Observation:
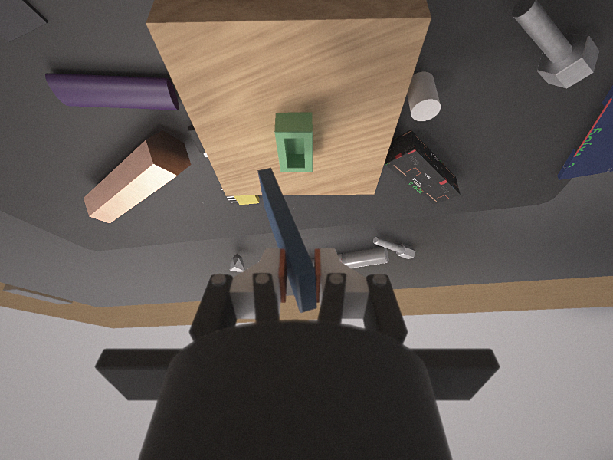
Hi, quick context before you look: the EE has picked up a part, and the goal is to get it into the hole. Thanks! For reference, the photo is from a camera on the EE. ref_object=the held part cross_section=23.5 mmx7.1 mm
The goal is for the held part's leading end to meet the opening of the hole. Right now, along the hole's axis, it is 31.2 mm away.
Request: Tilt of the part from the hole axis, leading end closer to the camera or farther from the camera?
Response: Farther
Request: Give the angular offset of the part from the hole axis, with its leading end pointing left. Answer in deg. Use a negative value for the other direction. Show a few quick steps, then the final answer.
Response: Leading end at (267, 187)
50 mm back along its center line: (291, 250)
If it were straight, that would be at (261, 276)
The difference has a component of 28.6 px right
At about 2.25 px/mm, that's 28.6 / 2.25 = 12.7 mm
Its tail end leans asin(12.7 / 50) = 15° that way, so its leading end points left
Answer: 15
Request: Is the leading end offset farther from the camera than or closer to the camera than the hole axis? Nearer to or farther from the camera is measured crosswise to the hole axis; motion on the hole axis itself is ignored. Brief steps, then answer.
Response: Leading end at (267, 187), hole at (295, 154)
Gap along the axis ≈ 31.2 mm
Pushed straight in, it lands at (270, 142)
Its miss has a component of 10.4 px closer to the camera
Scale that way ≈ 1.12 px/mm
Offset = 10.4 / 1.12 = 9.3 mm
Answer: Closer
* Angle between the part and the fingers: 17°
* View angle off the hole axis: 50°
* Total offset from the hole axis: 17.7 mm
